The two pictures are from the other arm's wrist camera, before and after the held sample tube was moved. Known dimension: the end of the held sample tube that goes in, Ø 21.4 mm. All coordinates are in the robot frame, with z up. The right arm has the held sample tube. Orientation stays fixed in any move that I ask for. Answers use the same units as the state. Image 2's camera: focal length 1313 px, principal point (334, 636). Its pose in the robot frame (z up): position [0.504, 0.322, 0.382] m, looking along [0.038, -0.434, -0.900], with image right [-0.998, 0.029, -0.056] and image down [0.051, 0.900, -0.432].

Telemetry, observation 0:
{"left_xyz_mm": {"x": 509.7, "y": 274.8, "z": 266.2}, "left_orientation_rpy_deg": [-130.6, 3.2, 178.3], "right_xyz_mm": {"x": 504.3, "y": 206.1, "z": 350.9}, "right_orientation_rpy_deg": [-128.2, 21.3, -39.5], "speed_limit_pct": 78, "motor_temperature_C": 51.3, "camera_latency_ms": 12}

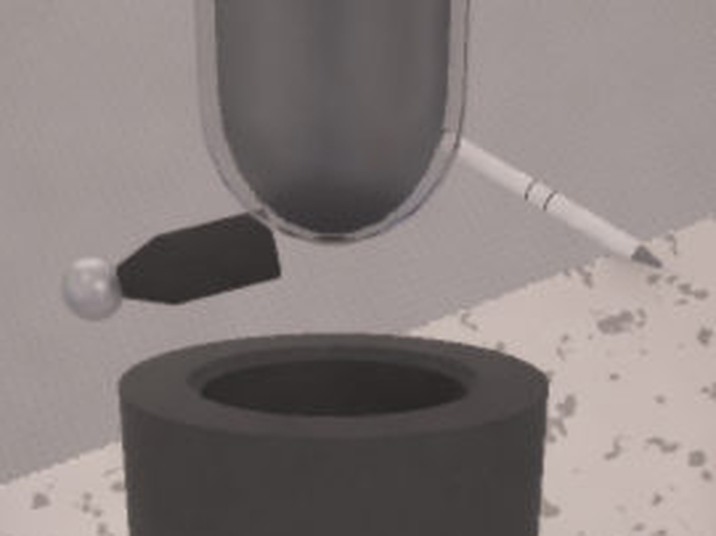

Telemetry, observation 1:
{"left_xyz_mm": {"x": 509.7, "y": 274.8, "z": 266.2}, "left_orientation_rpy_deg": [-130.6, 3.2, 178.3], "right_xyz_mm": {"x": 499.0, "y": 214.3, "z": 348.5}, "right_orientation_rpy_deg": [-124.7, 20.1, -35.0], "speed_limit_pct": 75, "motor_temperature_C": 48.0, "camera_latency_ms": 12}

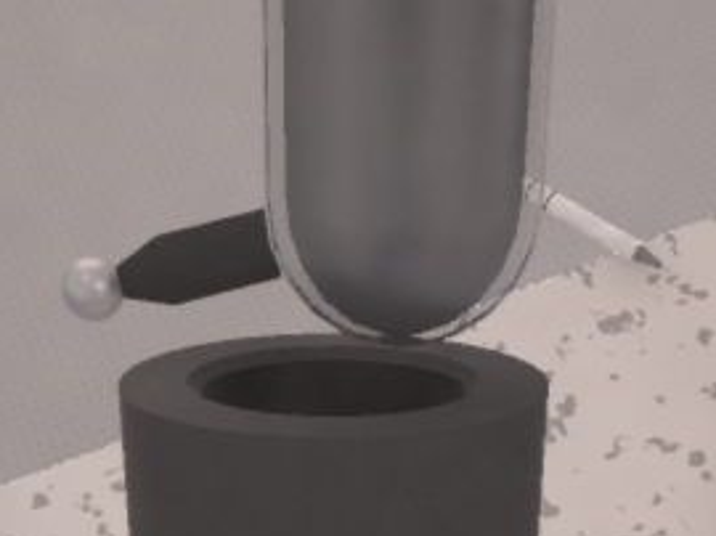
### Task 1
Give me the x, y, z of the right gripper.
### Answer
{"x": 499.0, "y": 214.3, "z": 348.5}

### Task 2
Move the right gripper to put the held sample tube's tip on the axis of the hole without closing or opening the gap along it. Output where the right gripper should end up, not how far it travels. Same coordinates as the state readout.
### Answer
{"x": 504.4, "y": 211.1, "z": 346.3}

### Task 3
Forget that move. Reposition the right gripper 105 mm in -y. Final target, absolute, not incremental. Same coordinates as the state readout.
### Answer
{"x": 499.0, "y": 109.3, "z": 348.5}
